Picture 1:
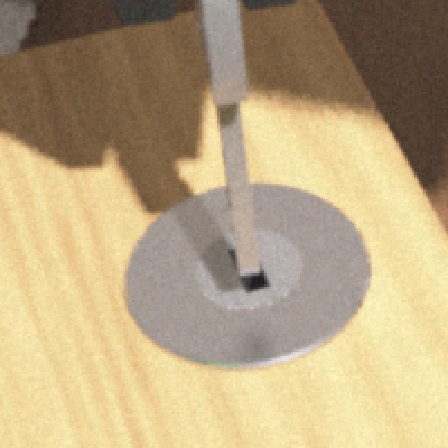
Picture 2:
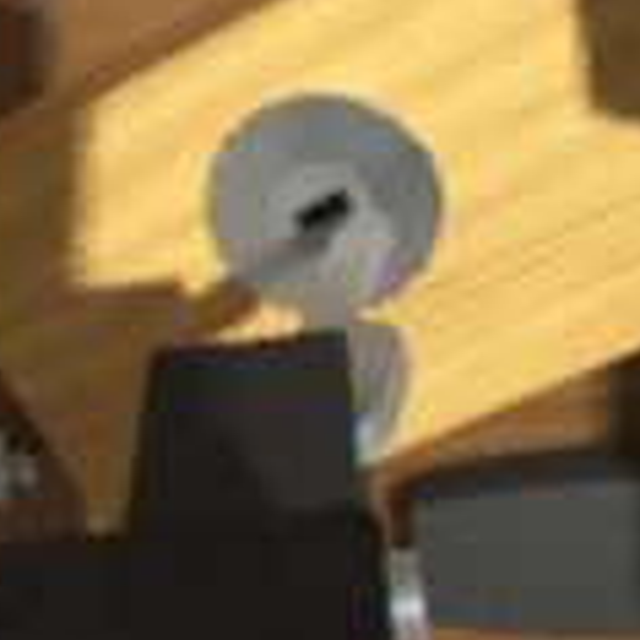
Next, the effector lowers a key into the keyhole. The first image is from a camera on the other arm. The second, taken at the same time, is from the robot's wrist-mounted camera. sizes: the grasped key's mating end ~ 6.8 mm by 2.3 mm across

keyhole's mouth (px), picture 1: [249, 268]
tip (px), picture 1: [248, 268]
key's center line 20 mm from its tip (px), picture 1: [231, 134]
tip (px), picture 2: [368, 222]
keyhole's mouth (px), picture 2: [322, 210]
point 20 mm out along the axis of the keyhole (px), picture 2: [309, 278]
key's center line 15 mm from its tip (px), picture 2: [342, 281]
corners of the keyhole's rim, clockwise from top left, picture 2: [290, 213], [343, 187], [355, 207], [302, 233]
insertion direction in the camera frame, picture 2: [0.12, -0.32, 0.94]
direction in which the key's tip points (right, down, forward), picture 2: [0.27, -0.37, 0.89]
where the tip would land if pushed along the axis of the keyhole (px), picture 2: [371, 200]
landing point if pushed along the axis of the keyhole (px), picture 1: [252, 307]
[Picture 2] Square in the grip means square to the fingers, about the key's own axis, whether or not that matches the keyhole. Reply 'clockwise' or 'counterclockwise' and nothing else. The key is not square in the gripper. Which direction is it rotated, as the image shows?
counterclockwise
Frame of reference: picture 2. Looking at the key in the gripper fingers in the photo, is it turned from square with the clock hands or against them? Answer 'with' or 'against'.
against
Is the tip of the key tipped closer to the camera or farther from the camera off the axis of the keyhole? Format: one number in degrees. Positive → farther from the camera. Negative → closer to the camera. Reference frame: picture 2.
-4
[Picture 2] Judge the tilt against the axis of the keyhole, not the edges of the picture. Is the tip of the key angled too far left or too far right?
Too far right
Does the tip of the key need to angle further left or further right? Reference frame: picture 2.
Further left
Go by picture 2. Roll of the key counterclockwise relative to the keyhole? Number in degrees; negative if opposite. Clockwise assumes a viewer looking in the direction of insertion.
-10
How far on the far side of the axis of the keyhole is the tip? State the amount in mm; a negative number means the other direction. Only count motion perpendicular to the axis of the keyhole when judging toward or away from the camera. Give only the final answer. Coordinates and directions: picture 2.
-2
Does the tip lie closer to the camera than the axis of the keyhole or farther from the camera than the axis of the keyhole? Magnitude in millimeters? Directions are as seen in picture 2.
2 mm closer
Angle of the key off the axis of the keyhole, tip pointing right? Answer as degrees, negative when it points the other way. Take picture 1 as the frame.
1
